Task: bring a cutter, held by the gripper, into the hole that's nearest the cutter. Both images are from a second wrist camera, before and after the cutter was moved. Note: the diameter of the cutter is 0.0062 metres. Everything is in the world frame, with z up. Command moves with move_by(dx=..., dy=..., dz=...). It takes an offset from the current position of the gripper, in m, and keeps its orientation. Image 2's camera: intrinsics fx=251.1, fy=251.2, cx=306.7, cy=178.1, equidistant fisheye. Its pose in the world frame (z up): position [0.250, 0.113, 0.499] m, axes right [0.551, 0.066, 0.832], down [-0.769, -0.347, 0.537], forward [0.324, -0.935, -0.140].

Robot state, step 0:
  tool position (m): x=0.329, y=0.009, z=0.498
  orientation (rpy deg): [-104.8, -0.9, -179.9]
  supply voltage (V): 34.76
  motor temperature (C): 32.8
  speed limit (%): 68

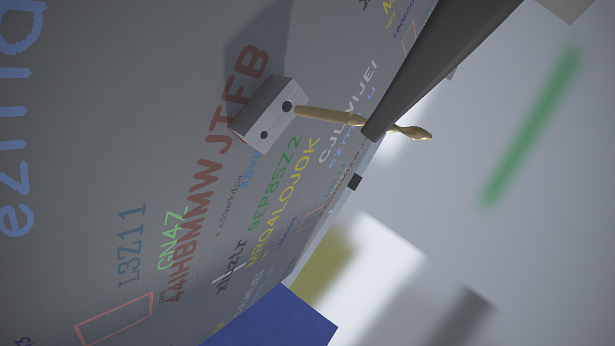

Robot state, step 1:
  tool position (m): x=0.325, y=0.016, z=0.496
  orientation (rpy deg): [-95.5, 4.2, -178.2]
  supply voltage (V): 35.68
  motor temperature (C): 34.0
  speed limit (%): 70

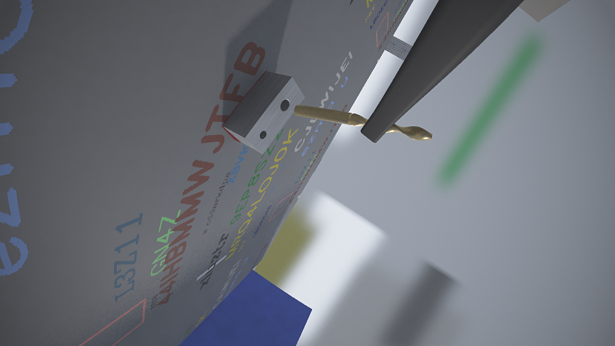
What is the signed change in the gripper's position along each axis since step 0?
x=-0.004, y=0.007, z=-0.002

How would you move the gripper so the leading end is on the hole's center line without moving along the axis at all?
move_by(dx=0.000, dy=0.000, dz=0.000)

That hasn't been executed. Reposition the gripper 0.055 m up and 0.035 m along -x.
move_by(dx=-0.035, dy=0.000, dz=0.055)
